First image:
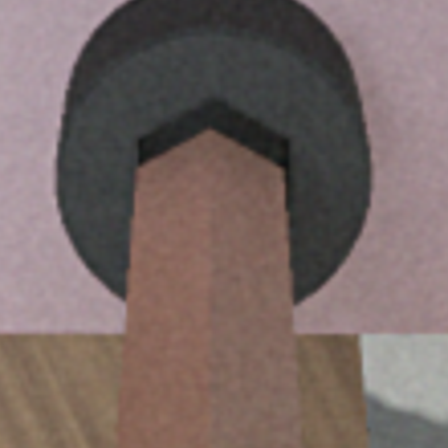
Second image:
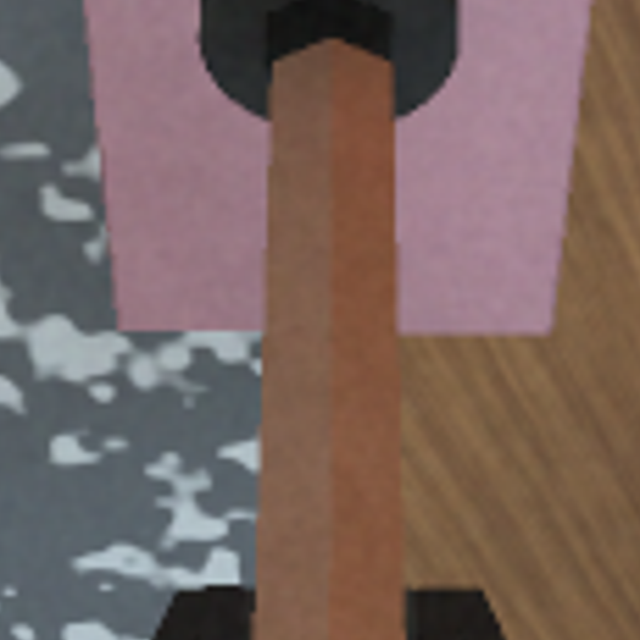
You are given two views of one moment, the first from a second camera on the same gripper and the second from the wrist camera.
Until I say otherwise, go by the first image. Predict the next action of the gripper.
It's lined up and straight, so slide it straight in.

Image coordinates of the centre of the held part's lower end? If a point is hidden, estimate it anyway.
(210,205)

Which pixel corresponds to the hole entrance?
(213,182)

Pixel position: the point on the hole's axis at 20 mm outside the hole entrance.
(215,302)

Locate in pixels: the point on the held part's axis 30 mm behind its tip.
(209,410)

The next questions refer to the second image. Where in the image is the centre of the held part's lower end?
(332,82)

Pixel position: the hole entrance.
(329,43)

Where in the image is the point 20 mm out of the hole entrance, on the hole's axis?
(326,242)

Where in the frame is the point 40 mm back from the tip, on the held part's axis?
(329,538)

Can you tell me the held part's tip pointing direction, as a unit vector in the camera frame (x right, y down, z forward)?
[0.00, -0.77, 0.63]

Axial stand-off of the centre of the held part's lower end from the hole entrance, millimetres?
4.2 mm

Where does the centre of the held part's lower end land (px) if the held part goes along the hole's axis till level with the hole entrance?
(332,43)

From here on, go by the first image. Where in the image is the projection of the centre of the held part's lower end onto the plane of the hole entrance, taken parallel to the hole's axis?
(209,182)

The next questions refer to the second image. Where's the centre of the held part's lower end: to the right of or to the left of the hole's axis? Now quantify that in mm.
right, 0.2 mm

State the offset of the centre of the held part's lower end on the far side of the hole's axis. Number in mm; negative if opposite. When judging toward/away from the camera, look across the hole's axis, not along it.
0.0
